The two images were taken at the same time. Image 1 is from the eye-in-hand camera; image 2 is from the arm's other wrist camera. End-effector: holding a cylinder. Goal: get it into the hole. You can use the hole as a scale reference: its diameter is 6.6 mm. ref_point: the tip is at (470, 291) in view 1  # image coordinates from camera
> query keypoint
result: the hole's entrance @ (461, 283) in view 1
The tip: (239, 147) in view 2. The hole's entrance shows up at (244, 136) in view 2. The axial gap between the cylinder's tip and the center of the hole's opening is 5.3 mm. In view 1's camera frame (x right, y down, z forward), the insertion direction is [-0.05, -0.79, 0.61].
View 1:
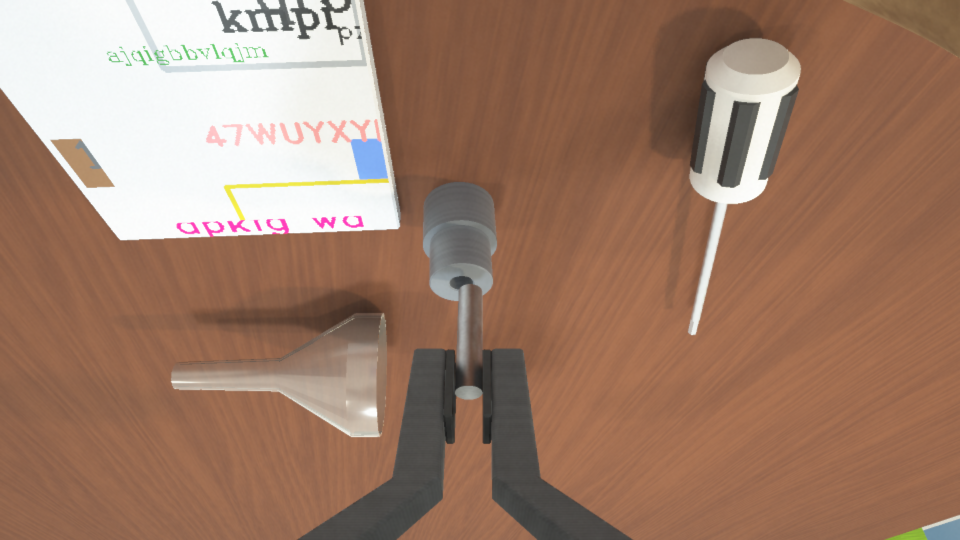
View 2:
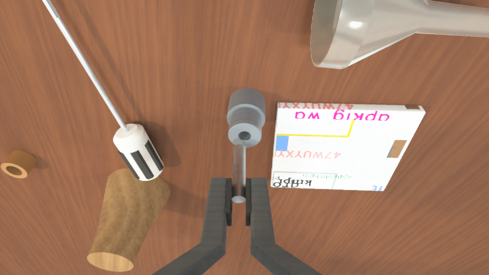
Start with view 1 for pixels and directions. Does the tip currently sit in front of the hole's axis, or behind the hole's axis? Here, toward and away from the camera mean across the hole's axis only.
In front

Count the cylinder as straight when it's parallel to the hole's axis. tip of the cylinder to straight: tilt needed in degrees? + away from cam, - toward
-5°

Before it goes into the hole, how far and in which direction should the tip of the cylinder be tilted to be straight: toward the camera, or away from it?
5° toward the camera

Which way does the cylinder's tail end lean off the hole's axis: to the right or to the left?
Left

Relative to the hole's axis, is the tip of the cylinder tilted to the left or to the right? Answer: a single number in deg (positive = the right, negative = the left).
3
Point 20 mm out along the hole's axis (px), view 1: (463, 346)
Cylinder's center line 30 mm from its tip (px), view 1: (468, 391)
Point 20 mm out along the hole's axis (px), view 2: (242, 165)
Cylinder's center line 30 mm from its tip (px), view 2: (238, 198)
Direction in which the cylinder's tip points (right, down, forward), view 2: [0.00, -0.74, 0.67]
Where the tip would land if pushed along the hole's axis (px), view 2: (240, 140)
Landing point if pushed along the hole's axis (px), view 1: (469, 276)

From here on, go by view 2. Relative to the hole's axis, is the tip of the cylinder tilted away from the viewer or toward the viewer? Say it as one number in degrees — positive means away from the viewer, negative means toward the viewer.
-4

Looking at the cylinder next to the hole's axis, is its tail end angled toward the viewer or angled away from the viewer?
Away

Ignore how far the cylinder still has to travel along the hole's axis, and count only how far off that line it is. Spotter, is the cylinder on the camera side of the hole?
No

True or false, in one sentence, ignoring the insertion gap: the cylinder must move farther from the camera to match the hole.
False, it must not move farther from the camera.
